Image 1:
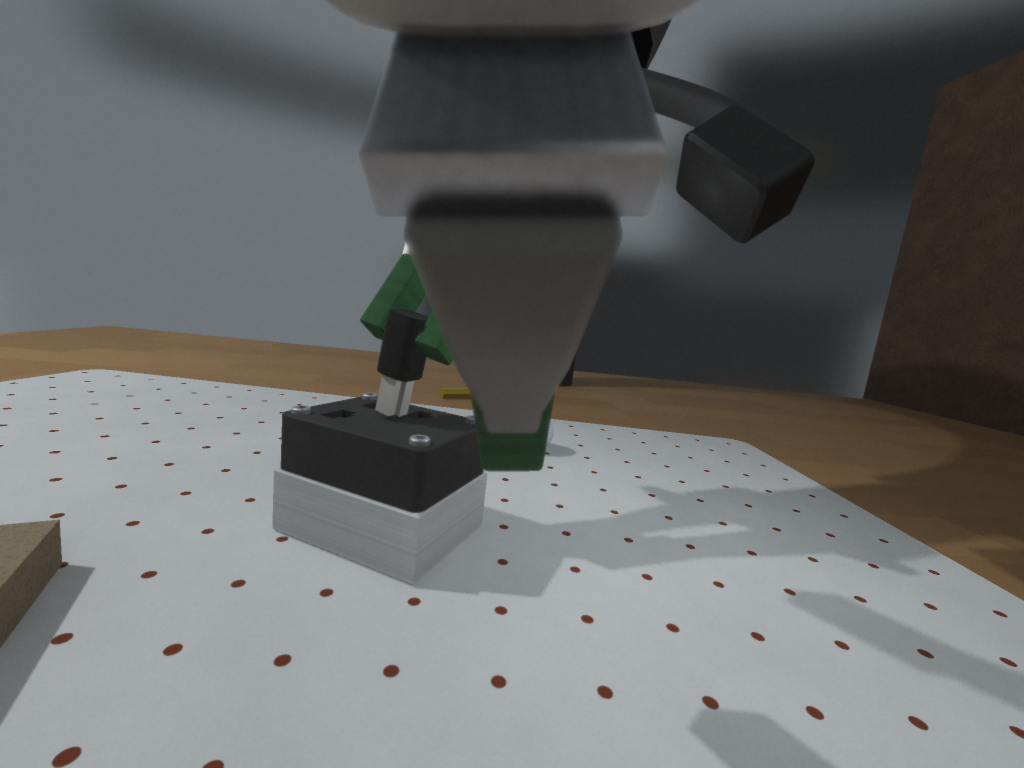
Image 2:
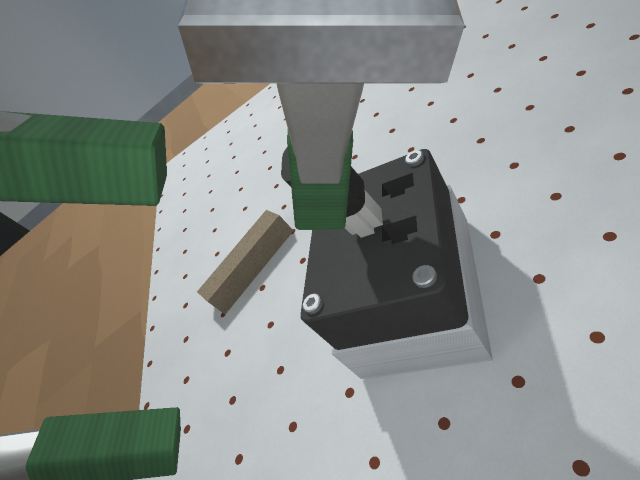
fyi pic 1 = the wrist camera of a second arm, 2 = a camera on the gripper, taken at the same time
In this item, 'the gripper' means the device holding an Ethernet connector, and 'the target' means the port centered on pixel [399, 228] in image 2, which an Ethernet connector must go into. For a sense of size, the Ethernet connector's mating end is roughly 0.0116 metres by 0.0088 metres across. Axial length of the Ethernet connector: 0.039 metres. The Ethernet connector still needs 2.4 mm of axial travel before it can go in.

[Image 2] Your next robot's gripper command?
Tilt the Ethernet connector's tail end 5° to the right and 9° away from the viewer, pivoting on its leading end. Move the Ethernet connector 7.5 mm to the right and 9.1 mm toward the viewer. Then slide it straight in.
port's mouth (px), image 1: (418, 414)
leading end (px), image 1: (391, 410)
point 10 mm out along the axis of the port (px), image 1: (420, 390)
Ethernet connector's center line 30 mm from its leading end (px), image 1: (407, 336)
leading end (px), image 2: (366, 222)
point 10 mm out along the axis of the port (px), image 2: (386, 209)
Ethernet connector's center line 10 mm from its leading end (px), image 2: (352, 207)
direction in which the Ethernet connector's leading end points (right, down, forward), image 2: [0.54, 0.44, 0.72]
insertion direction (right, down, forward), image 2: [0.52, 0.59, 0.62]
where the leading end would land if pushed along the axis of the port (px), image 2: (370, 226)
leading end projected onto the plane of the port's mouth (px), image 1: (391, 416)
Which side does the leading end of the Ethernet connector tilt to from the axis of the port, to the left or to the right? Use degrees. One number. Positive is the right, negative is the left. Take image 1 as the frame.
-8
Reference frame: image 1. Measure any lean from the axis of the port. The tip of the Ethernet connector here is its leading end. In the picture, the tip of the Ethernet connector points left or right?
left
